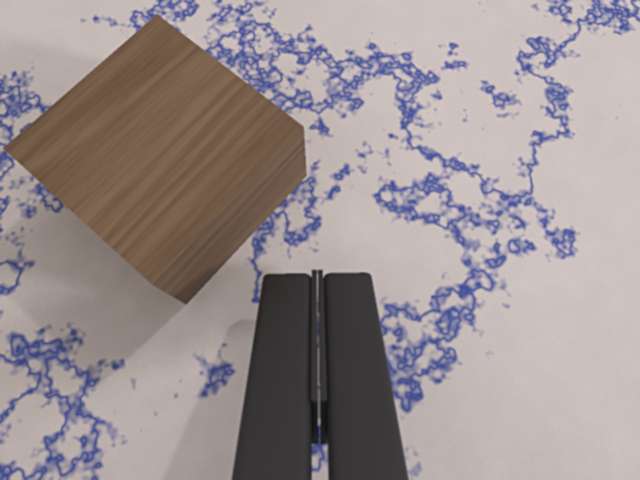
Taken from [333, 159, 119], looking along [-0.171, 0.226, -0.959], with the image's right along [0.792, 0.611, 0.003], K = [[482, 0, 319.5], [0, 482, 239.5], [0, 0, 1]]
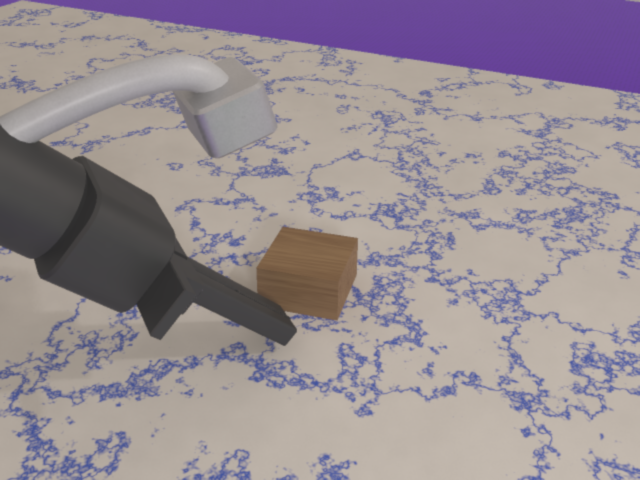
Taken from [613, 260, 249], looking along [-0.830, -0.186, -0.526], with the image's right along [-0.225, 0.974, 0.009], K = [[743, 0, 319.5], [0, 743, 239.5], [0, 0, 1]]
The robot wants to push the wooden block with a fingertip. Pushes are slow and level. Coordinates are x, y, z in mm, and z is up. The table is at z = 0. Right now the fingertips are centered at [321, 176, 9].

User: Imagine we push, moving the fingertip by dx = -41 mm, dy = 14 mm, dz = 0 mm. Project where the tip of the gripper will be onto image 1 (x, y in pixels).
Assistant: [222, 146]

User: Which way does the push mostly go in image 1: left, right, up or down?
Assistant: up

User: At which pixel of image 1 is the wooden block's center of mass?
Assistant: [172, 163]

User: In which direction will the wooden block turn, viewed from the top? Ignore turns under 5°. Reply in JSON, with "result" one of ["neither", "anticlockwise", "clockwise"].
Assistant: {"result": "anticlockwise"}

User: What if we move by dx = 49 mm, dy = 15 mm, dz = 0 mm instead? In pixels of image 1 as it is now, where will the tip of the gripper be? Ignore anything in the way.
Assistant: [532, 371]
